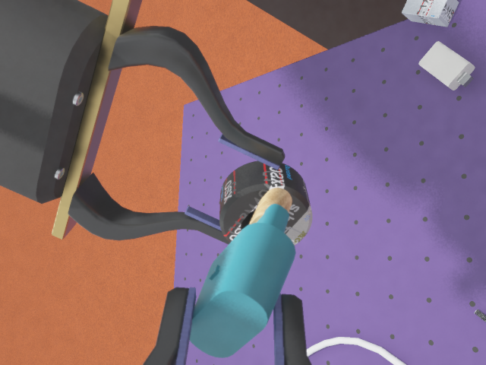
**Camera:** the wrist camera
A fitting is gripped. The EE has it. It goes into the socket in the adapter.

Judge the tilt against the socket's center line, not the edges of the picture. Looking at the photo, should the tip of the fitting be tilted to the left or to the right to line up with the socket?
To the left.
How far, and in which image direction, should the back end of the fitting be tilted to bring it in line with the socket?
16° to the right
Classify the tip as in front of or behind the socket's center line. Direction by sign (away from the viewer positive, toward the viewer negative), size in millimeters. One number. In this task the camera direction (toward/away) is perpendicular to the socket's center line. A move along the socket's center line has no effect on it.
-13.3
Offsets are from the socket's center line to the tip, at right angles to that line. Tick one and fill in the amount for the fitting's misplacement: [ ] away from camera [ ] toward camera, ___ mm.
Toward camera, 13.3 mm
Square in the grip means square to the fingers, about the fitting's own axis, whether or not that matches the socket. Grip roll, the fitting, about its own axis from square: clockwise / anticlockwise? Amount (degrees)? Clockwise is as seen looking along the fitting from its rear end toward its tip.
30° clockwise
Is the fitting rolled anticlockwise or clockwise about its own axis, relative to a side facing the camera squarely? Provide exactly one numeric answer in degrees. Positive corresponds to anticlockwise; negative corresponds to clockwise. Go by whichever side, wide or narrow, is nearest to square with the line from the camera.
-17
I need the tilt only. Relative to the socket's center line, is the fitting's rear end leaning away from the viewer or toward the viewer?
Toward
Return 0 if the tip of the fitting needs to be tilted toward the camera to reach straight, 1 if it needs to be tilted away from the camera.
0
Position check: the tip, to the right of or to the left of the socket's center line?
Right
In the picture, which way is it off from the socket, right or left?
right
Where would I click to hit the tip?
(275, 202)
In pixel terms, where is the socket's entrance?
(256, 222)
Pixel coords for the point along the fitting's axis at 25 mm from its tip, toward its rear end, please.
(259, 242)
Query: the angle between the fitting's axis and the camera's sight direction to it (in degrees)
34
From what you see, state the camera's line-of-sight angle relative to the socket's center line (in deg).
42
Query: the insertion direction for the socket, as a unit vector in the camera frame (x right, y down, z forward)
[-0.03, -0.58, 0.81]
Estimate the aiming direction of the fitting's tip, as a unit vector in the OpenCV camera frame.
[0.27, -0.47, 0.84]
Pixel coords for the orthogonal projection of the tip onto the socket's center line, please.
(257, 230)
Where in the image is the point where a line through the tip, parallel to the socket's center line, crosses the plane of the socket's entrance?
(274, 194)
